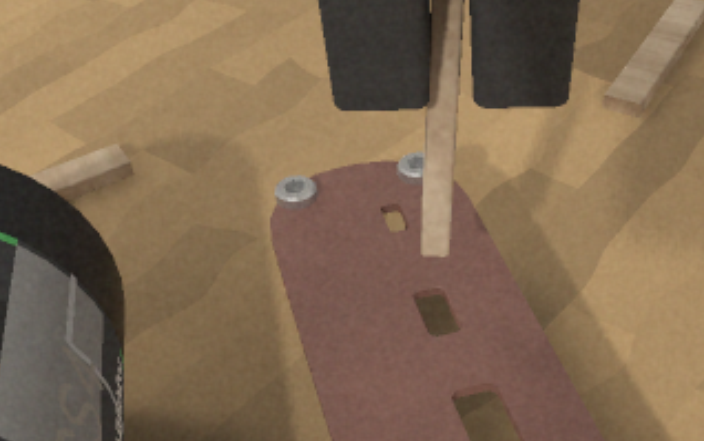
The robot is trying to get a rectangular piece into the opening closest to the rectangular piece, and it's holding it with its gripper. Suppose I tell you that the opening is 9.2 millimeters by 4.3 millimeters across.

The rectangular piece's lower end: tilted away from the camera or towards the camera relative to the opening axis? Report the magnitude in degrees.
0.3° away
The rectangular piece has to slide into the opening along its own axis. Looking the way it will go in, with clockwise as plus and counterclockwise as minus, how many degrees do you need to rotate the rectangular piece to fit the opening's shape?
-17.1°
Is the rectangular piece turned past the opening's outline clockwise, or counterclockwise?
clockwise
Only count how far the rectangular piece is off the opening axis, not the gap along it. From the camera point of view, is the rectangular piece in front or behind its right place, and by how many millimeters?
In front, 4 mm
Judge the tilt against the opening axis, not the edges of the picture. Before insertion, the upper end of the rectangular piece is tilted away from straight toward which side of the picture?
Right
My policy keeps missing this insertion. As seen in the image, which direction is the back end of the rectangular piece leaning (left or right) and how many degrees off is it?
Right, 3.7 degrees
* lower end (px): [435, 234]
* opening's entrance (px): [436, 310]
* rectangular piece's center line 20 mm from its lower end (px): [442, 95]
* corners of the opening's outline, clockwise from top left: [411, 291], [442, 285], [462, 329], [431, 336]
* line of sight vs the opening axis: 46.7°
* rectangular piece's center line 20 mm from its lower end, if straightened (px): [430, 95]
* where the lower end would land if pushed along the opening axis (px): [438, 330]
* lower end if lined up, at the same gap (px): [433, 214]
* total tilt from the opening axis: 3.7°
